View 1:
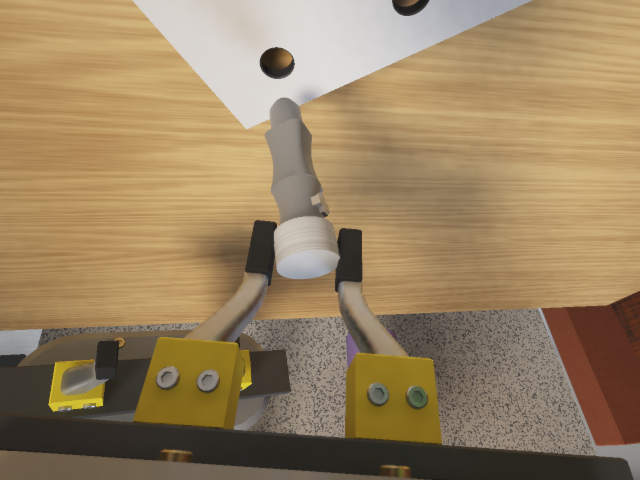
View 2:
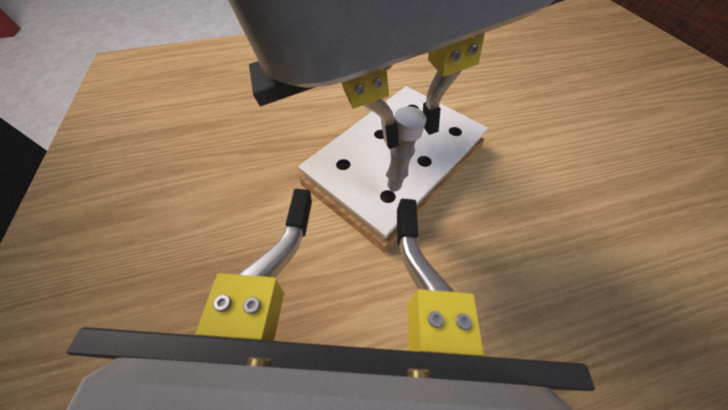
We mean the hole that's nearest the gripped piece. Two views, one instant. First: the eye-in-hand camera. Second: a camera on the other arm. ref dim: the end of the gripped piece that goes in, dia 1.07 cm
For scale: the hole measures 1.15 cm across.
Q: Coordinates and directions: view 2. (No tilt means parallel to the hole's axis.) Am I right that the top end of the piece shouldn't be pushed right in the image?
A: Yes

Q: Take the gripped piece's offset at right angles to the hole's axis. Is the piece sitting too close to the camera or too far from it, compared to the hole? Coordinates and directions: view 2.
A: Too close

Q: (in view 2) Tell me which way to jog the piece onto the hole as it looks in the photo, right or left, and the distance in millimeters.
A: Left, 4 millimeters

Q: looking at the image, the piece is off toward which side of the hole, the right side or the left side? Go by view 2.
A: the right side

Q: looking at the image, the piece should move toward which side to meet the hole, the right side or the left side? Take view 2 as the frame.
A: the left side

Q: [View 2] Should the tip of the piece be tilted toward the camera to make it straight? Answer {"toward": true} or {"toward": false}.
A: {"toward": false}
